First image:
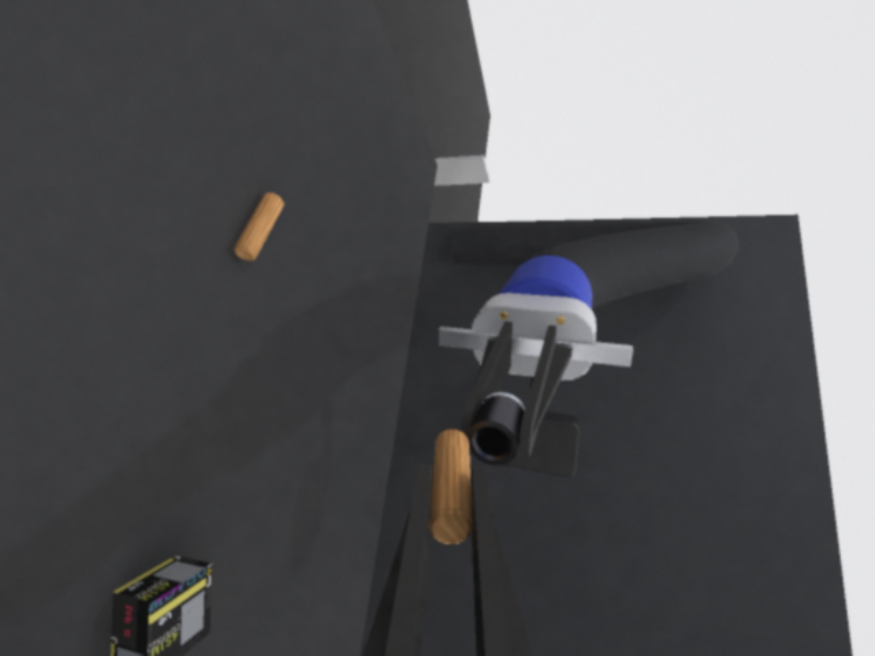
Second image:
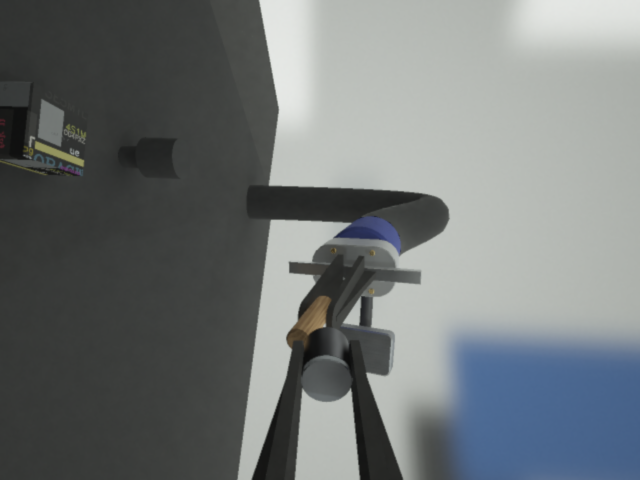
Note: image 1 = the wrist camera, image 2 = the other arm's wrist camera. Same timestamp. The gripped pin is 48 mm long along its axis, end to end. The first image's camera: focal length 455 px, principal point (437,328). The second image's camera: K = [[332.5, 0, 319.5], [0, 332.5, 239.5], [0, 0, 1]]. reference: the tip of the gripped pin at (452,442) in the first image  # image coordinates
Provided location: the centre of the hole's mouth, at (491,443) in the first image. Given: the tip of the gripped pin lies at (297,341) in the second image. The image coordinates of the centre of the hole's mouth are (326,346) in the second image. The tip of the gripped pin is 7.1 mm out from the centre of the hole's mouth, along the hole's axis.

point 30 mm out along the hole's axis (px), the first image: (473,493)
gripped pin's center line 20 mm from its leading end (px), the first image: (451,472)
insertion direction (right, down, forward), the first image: [0.32, -0.34, 0.88]
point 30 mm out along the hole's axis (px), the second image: (326,315)
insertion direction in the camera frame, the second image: [-0.01, 0.28, -0.96]
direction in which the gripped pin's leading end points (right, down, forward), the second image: [-0.30, 0.20, -0.93]
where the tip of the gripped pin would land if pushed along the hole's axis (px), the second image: (296,350)
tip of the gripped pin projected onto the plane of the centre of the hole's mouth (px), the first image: (457,432)

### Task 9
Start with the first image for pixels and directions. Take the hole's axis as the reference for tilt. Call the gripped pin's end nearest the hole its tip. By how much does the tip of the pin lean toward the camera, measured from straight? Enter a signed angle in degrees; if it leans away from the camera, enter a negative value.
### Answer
-10°

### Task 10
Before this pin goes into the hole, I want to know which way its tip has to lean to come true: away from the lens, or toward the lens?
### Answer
Toward the lens

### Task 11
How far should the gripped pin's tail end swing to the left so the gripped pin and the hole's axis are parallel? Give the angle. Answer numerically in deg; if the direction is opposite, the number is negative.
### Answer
14

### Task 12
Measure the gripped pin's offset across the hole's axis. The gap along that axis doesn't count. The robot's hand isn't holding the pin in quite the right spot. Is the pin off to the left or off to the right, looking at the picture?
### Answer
It's off to the left.

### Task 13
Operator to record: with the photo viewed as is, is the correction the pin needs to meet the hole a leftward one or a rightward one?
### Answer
Rightward

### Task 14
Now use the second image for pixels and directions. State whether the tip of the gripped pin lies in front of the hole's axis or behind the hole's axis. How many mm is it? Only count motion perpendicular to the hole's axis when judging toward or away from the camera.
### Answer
behind, 3 mm
